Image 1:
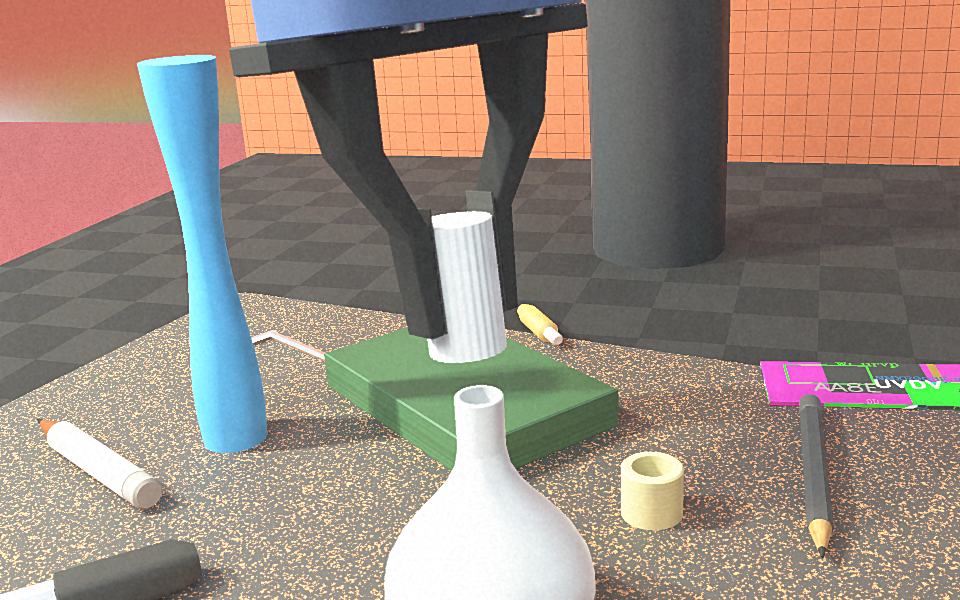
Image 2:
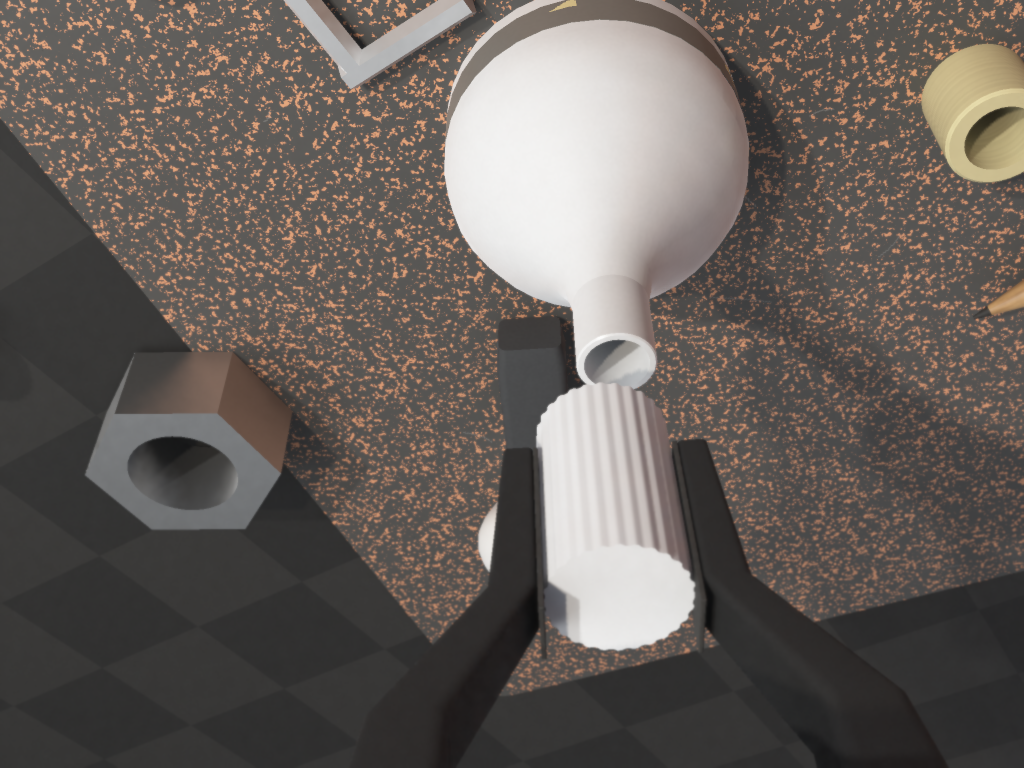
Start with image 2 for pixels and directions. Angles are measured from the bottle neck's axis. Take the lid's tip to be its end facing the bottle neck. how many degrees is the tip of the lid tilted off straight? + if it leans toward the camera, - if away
-6°
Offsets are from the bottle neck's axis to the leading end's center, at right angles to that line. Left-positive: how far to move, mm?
-3.3 mm
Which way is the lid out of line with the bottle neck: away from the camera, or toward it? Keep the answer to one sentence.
It is out of line away from the camera.
